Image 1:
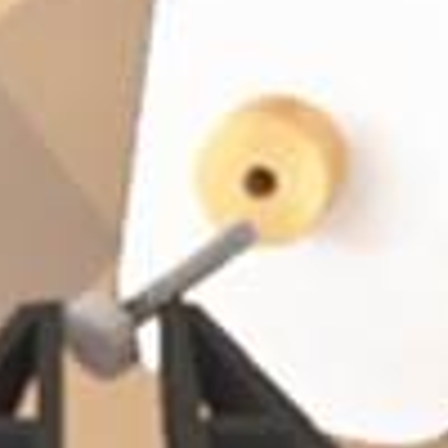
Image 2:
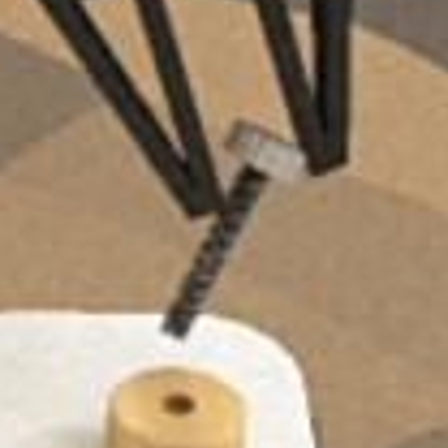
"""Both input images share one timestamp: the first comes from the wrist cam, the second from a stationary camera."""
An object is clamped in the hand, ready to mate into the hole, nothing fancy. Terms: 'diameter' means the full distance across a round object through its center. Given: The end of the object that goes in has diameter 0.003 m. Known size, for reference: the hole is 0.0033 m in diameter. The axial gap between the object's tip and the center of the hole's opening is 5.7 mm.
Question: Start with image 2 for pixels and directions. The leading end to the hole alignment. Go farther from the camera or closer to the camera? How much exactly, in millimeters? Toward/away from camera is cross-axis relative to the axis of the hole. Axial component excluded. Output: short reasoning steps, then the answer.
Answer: Image 2: leading end at (171, 335), hole at (178, 404)
Image 1: leading end at (248, 230), hole at (259, 182)
Let g be the gap along the axis, d the offset away from image 2's camera, and s the offset to the right in image 2
s ≈ -1.2 mm
In image 2 it looks 6.0 mm out along the axis: 0.82 g + 0.57 d = 6.0
In image 1 it looks 3.7 mm out along the axis: 0.37 g + 0.86 d + 0.35 s = 3.7
Solving: g = 5.7 mm, d = 2.3 mm
So: 2.3 mm closer
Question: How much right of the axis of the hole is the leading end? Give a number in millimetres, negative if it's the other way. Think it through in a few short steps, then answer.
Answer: Leading end at (171, 335), hole at (178, 404)
Gap along the axis ≈ 5.7 mm
Pushed straight in, it lands at (166, 388)
Its miss has a component of 13.2 px left
Scale that way ≈ 11.14 px/mm
Offset = 13.2 / 11.14 = 1.2 mm
So: -1.2
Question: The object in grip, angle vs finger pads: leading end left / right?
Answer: Left
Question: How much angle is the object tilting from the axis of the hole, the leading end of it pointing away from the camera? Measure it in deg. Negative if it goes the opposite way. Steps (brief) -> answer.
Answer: If it were straight, the object would be seen about 56° from end-on
It's seen about 83° from end-on
Its rear end leans 83 - 56 = 27° farther from the camera, so its leading end points closer to the camera
So: -27
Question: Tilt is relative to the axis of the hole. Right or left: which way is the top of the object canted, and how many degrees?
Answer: Right, 22 degrees
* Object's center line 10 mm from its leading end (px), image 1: (169, 287)
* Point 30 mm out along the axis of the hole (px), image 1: (162, 292)
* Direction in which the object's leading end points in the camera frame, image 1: [0.72, -0.53, 0.46]
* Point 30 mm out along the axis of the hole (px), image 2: (206, 114)
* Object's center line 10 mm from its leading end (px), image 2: (222, 234)
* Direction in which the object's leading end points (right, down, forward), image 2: [-0.44, 0.85, 0.28]
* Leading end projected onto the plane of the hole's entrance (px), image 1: (264, 211)
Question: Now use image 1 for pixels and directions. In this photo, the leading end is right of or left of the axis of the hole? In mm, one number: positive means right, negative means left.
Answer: 0.5
